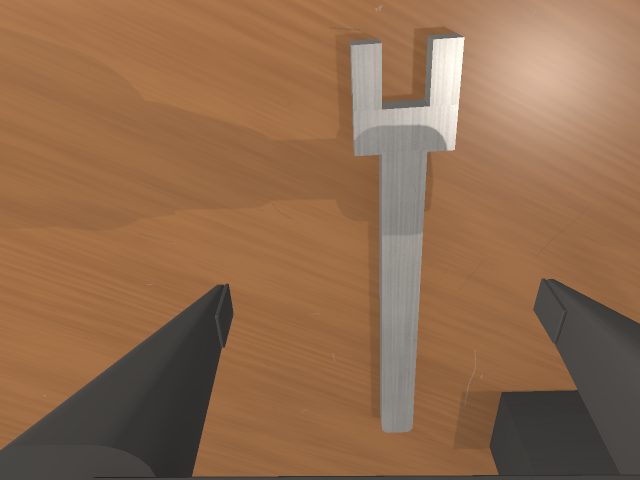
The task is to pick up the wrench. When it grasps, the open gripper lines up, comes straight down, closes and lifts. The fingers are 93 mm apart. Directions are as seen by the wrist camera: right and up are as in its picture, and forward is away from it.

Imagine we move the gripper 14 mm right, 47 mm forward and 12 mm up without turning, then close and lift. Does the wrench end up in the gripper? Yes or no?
Yes
